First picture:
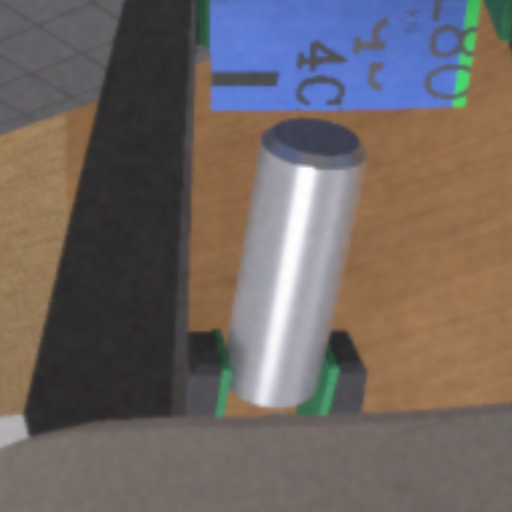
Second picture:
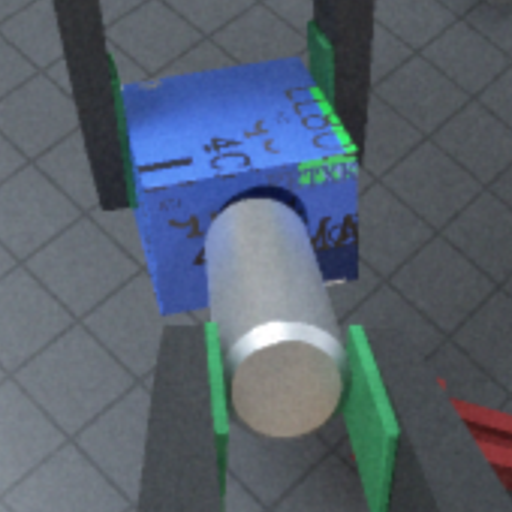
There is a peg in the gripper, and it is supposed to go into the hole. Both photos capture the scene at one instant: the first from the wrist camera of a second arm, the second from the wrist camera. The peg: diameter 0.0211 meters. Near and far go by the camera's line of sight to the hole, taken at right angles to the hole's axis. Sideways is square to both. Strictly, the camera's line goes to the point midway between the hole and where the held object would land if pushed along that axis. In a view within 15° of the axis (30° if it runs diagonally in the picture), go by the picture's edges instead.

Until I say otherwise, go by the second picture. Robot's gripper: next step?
Swing the peg's rear end 4° right and 15° to the far side, pivoting on its tip. Move the peg 2.1 mm right and 6.4 mm to the far side. Then push it straight in.
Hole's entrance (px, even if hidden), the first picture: (336, 62)
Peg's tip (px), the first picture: (316, 136)
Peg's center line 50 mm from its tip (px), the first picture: (277, 342)
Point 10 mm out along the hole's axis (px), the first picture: (333, 104)
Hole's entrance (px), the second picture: (260, 227)
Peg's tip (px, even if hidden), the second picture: (256, 244)
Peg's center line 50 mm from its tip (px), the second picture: (279, 355)
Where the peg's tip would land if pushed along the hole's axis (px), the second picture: (242, 208)
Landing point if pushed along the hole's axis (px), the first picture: (320, 80)

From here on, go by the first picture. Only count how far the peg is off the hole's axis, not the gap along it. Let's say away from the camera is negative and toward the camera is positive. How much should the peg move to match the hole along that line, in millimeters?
-6.1 mm

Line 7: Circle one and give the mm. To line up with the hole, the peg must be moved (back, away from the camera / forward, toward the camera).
Back, away from the camera, 6.1 mm

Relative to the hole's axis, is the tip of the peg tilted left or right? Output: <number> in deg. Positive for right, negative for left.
6
